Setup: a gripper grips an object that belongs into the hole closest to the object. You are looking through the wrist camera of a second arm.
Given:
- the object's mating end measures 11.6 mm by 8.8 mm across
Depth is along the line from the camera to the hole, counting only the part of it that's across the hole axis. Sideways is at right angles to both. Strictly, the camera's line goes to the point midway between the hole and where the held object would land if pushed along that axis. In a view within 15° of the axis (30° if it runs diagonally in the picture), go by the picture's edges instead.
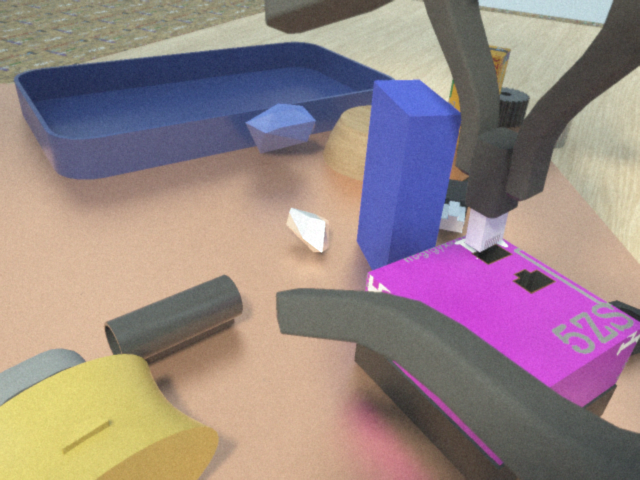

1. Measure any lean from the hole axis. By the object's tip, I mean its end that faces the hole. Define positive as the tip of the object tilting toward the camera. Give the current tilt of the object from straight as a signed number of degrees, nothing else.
-4
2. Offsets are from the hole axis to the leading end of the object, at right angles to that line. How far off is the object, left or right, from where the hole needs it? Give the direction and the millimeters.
3.7 mm left
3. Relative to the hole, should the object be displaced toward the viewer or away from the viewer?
Toward the viewer
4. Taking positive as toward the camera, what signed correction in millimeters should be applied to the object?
+2.6 mm
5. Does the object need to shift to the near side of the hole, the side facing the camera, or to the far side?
near
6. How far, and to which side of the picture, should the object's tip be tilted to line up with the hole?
3° to the left
